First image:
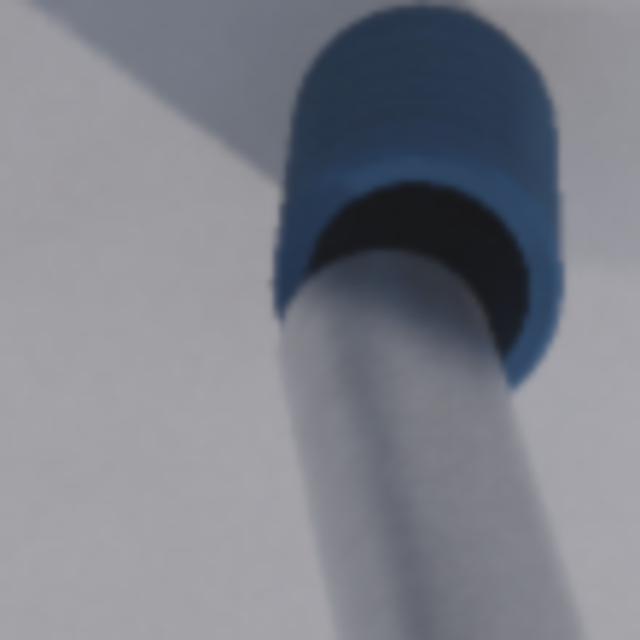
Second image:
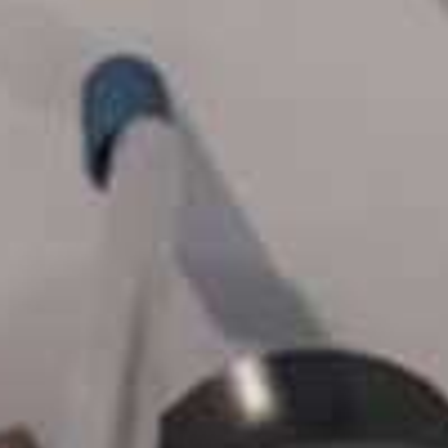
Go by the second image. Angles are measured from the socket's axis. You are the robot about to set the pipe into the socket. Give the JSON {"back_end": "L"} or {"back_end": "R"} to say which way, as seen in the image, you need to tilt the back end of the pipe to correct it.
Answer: {"back_end": "R"}
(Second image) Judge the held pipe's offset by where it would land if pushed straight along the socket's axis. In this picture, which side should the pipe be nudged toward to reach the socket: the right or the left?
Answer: It should be nudged toward the left.
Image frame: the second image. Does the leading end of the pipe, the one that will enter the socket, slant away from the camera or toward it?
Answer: away
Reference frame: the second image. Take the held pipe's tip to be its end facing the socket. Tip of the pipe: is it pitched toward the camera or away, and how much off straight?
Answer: Away, 4°
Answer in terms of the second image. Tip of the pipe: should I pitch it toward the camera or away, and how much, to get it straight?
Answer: Toward, 4°
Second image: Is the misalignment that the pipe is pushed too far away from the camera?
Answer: No
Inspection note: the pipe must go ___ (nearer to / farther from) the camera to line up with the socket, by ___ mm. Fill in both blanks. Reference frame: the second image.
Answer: Farther from, 1.4 mm
